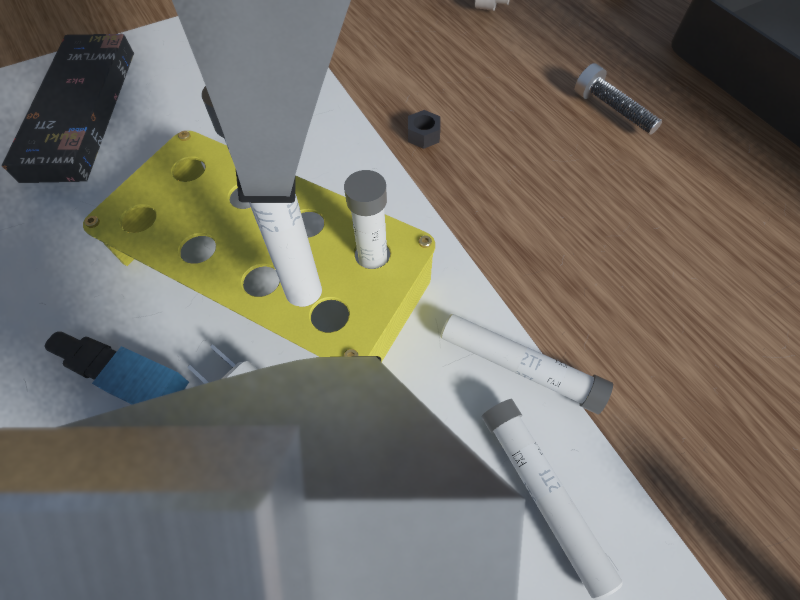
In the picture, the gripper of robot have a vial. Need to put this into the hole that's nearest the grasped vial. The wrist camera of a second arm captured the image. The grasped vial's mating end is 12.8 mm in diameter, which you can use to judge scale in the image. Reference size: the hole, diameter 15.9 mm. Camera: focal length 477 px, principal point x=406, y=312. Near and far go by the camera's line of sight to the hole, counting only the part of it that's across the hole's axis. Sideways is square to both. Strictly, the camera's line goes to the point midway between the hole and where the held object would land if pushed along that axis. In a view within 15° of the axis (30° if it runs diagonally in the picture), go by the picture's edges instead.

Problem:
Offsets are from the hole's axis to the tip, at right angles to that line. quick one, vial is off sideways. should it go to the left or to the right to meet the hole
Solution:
to the right

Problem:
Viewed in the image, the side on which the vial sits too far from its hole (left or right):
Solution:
Left

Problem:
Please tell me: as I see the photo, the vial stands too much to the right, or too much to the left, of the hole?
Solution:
Too much to the left

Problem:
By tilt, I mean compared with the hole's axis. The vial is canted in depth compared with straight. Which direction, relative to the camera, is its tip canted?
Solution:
Toward the camera

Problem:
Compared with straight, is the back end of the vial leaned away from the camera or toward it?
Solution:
Away from the camera

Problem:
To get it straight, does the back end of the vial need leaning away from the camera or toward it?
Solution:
Toward the camera

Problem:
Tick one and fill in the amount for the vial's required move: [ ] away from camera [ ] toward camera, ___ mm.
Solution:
Away from camera, 3 mm

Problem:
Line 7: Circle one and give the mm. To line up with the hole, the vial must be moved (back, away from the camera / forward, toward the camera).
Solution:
Back, away from the camera, 3 mm
